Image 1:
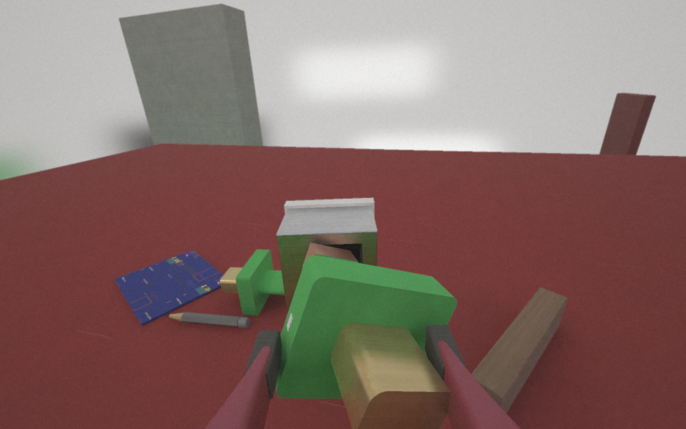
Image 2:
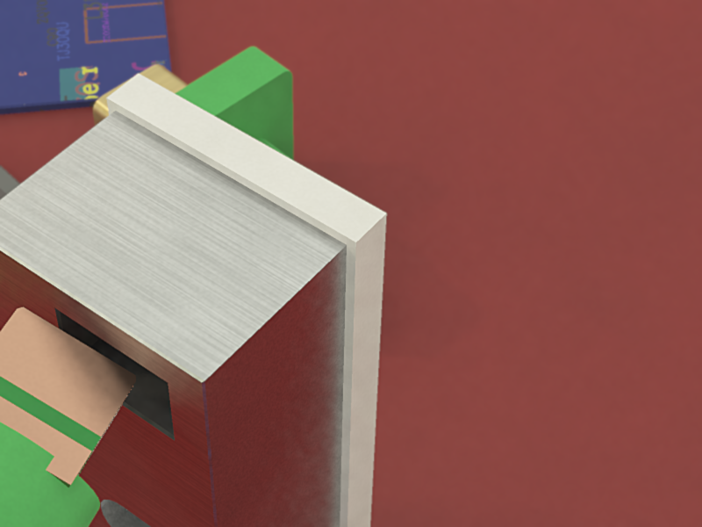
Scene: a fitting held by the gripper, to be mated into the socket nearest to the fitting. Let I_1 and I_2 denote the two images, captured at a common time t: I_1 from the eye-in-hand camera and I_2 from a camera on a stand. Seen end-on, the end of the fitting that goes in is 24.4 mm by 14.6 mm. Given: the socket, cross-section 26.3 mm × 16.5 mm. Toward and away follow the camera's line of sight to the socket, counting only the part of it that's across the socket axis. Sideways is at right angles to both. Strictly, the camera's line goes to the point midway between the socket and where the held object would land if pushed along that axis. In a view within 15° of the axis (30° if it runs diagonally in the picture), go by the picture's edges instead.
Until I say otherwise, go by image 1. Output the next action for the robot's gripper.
Tilt the fitting's back end 16 deg left and 4 deg farther from the camera, pivoting on its tip. Roll it 22 deg counterclockwise, as seen from its back end. Shift the fitting 7.3 mm right and 1.9 mm farther from the camera. Then guide it straight in.

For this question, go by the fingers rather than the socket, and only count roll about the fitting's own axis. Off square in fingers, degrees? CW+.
+22°
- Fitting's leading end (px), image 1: (326, 257)
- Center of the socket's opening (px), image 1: (339, 257)
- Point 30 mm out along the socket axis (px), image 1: (338, 289)
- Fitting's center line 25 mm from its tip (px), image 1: (338, 280)
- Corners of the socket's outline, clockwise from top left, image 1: (315, 245), (361, 244), (361, 268), (317, 270)
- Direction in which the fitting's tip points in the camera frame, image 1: [-0.28, -0.33, 0.90]
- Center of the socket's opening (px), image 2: (114, 374)
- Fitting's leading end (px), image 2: (69, 360)
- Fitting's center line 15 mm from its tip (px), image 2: (28, 421)
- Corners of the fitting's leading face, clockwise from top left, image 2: (23, 307), (135, 375), (114, 410), (6, 345)
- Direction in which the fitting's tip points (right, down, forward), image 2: [0.36, -0.67, 0.65]
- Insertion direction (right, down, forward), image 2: [0.61, -0.59, 0.53]
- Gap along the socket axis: 3.9 mm
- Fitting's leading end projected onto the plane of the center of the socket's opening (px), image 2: (85, 346)
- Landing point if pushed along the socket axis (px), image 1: (326, 253)

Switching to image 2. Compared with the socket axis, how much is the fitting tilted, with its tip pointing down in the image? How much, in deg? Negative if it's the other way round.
-12

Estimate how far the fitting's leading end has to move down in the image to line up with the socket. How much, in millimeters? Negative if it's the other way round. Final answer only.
7.4
